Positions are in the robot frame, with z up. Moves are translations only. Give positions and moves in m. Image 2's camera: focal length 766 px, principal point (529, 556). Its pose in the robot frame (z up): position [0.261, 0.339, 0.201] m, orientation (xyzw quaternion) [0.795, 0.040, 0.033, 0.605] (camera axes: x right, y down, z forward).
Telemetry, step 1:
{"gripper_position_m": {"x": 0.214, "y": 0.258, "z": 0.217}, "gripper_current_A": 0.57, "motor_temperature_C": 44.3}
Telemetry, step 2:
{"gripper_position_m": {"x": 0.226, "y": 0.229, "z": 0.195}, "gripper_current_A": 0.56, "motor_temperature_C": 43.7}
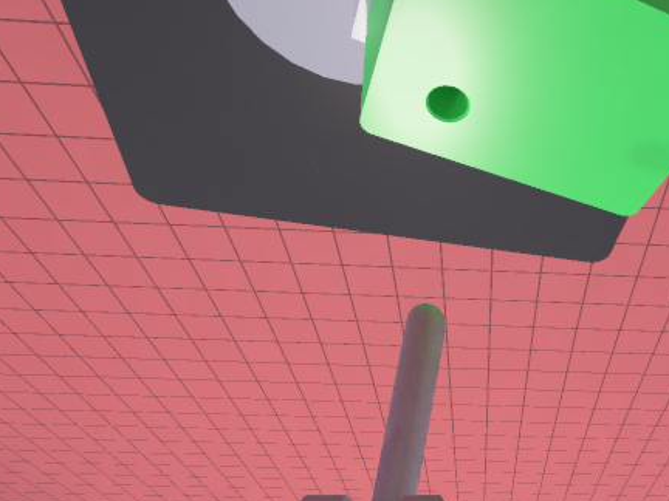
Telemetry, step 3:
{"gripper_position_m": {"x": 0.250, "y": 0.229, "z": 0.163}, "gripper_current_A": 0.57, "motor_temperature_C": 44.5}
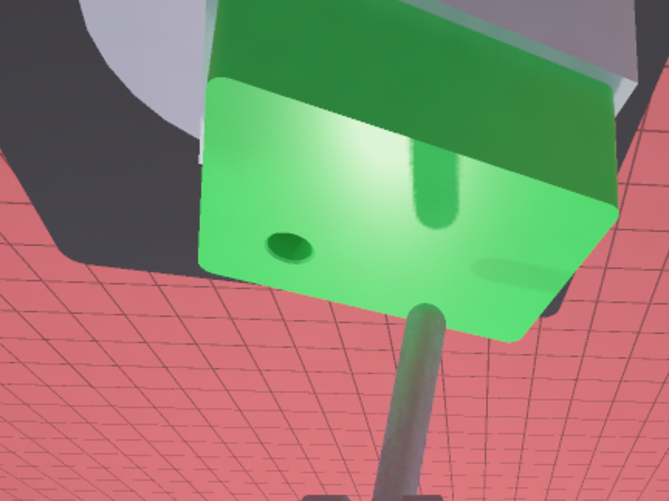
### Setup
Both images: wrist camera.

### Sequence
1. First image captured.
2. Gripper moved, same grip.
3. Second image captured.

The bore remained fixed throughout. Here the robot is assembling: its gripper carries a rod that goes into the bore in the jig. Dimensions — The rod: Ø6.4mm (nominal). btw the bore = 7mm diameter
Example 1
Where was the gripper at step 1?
{"x": 0.214, "y": 0.258, "z": 0.217}
